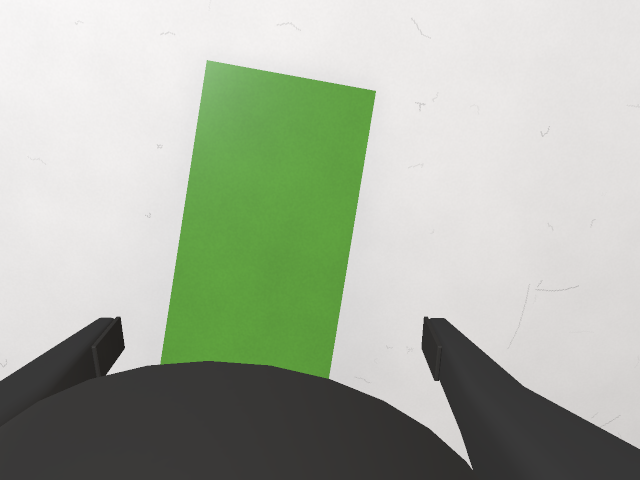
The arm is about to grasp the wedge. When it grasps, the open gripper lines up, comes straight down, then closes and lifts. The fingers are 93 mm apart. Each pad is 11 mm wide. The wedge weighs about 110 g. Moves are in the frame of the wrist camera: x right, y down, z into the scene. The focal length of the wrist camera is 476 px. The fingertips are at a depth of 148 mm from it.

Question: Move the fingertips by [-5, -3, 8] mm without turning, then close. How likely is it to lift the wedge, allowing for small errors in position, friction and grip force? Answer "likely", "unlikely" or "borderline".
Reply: likely

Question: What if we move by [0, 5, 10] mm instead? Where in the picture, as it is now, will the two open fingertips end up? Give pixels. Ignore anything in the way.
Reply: [136, 342] and [415, 342]
